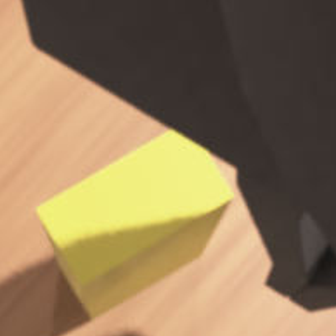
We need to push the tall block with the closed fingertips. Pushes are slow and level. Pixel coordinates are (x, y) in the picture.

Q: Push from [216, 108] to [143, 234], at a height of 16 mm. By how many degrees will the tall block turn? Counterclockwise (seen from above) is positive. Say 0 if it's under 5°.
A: 0
